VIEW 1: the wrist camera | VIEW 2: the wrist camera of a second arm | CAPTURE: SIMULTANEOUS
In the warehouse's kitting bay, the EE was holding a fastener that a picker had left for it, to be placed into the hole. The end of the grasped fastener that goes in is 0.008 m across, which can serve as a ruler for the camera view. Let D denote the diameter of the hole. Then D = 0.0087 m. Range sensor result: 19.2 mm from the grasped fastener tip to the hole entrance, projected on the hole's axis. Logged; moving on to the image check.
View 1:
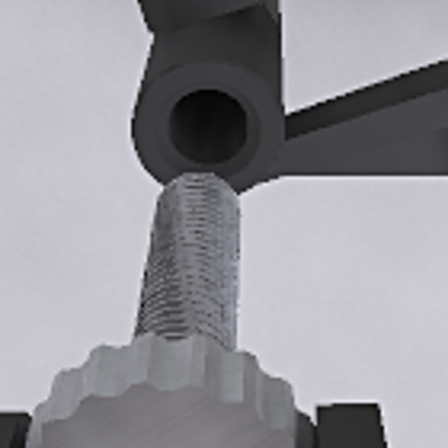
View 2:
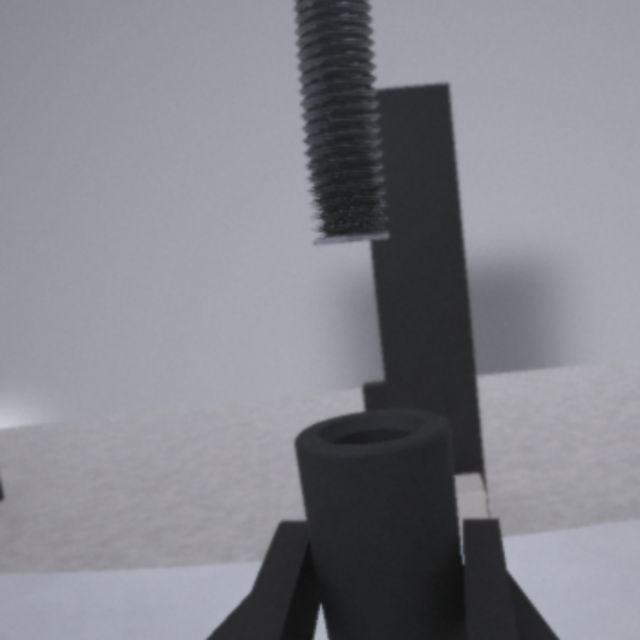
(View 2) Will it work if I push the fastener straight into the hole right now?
Yes. It's lined up and straight, so guide it straight in.
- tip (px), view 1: [198, 209]
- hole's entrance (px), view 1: [207, 132]
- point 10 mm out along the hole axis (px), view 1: [203, 169]
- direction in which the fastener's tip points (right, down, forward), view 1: [-0.03, -0.45, 0.89]
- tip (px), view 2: [351, 241]
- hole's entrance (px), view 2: [371, 428]
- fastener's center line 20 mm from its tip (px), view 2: [335, 47]
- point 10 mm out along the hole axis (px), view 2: [360, 332]
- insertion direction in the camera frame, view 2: [0.08, 0.97, 0.23]
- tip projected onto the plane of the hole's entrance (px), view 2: [371, 428]
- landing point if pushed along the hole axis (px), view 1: [207, 132]
